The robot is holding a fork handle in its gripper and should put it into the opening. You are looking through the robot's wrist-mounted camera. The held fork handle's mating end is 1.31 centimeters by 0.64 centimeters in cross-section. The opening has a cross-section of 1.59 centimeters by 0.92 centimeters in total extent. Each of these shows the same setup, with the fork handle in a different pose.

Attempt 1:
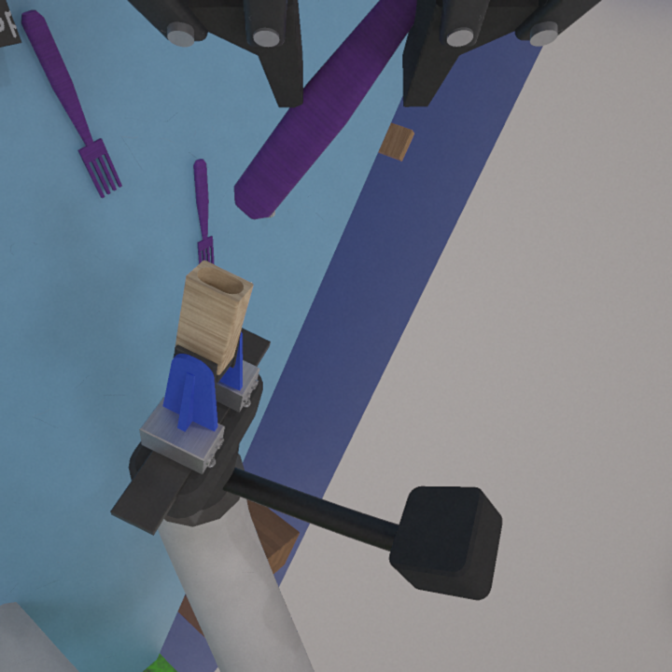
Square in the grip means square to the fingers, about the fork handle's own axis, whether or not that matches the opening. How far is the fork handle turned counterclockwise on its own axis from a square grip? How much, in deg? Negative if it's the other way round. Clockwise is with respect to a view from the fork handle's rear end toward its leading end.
-21
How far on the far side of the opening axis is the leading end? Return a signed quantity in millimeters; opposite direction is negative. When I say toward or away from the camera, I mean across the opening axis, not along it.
0.4
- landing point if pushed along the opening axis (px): (228, 281)
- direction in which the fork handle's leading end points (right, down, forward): [-0.62, 0.50, 0.60]
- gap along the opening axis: 27.4 mm

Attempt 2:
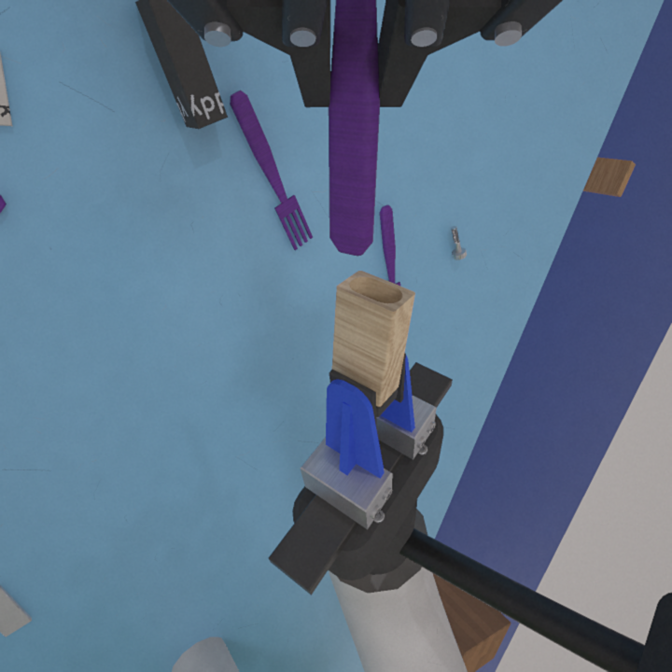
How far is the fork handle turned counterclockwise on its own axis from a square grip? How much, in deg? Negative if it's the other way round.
-26
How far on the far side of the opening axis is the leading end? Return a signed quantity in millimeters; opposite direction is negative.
11.9
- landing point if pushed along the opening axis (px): (349, 265)
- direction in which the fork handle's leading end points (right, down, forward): [0.00, 0.80, 0.59]
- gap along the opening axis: 4.7 mm

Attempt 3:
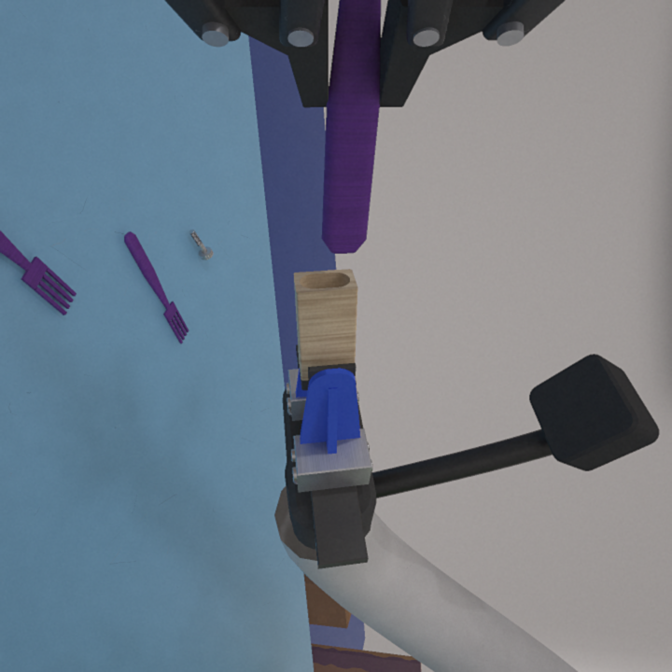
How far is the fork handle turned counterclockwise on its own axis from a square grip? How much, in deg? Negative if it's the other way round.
8
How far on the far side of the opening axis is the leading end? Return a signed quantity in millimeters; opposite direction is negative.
-2.9
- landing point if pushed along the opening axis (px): (342, 285)
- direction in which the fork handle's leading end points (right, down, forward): [-0.05, 0.79, 0.61]
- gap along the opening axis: 11.8 mm

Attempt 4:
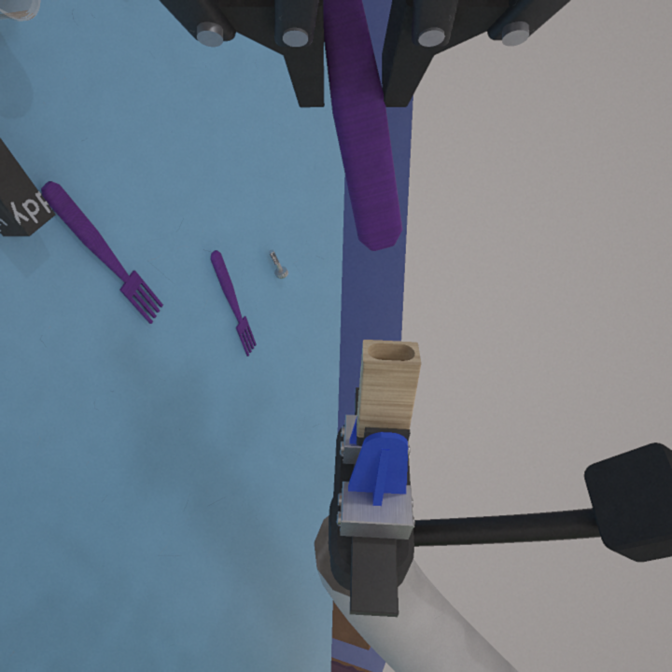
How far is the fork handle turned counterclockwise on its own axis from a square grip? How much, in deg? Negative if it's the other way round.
7
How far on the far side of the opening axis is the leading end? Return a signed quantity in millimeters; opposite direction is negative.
3.0
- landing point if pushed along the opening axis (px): (373, 344)
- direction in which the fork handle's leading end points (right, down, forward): [0.21, 0.76, 0.62]
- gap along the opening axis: 36.7 mm

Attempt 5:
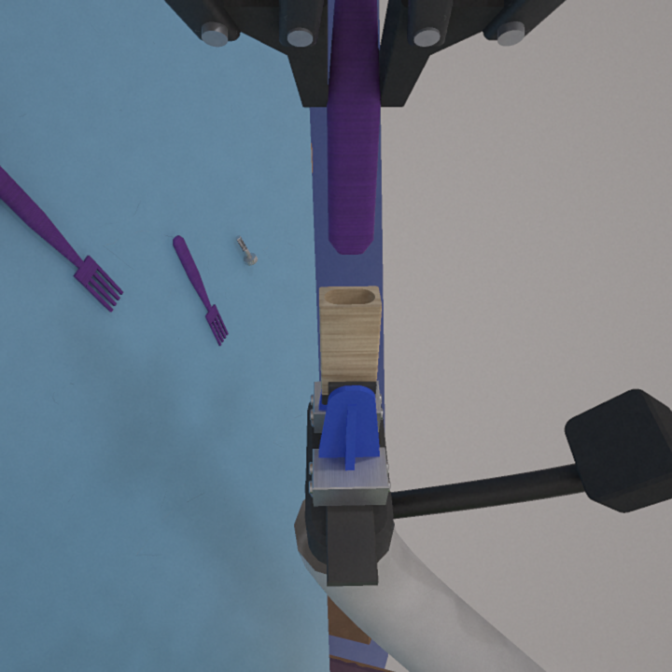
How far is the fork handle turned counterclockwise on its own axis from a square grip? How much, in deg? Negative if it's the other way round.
0
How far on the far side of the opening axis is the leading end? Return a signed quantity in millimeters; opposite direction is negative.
0.0
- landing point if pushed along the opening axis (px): (349, 296)
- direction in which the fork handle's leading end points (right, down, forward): [0.00, 0.80, 0.59]
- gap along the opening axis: 15.4 mm

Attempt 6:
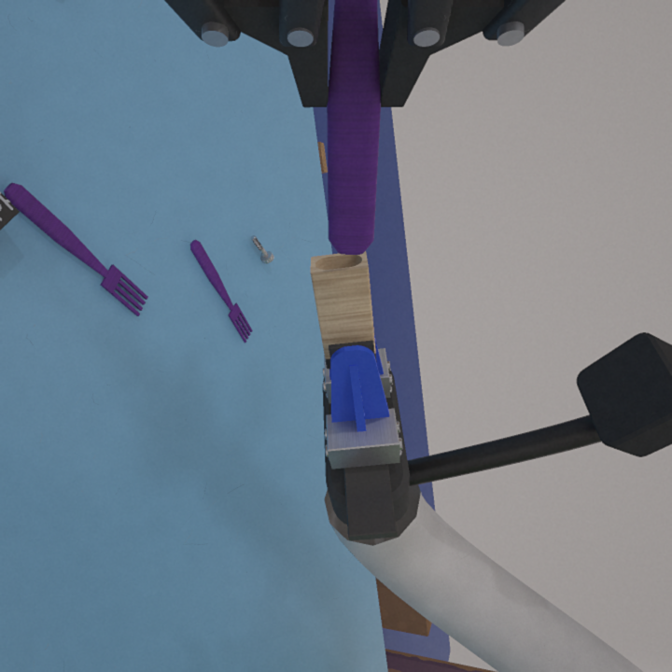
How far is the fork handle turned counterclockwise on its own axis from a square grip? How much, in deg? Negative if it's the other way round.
-3
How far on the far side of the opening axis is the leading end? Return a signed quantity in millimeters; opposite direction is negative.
-16.1
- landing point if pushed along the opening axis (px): (354, 284)
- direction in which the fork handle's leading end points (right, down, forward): [0.00, 0.80, 0.59]
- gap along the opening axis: 11.1 mm

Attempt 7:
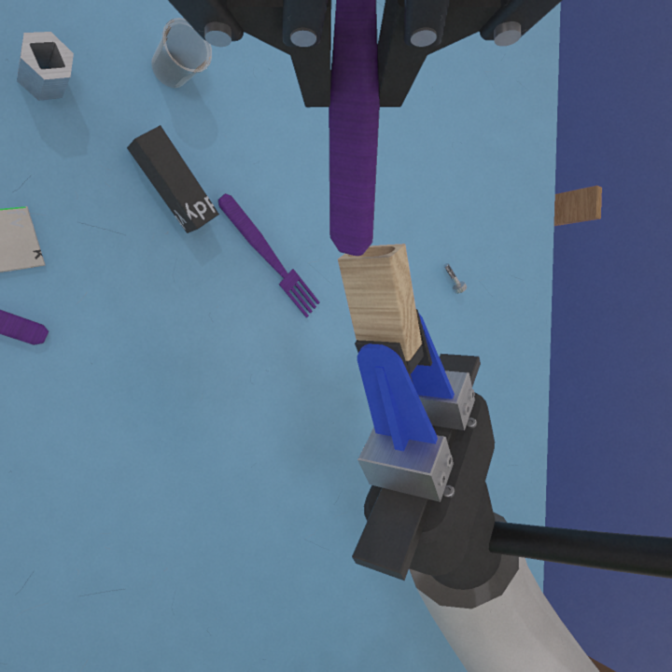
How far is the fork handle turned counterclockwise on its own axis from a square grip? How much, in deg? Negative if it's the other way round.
-29
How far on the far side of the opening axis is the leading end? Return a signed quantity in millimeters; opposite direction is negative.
-11.2
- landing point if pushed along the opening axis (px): (354, 266)
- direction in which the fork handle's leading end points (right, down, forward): [0.00, 0.80, 0.59]
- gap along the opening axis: 4.6 mm

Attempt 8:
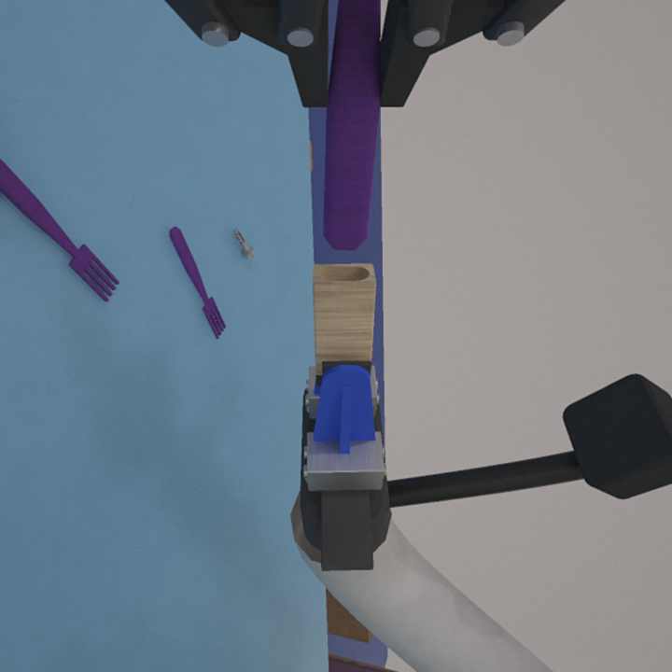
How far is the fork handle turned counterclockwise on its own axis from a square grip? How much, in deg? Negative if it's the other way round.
0
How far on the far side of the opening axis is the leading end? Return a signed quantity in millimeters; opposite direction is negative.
1.2
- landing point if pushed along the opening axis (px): (344, 271)
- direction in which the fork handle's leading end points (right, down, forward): [-0.04, 0.75, 0.66]
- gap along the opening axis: 8.3 mm
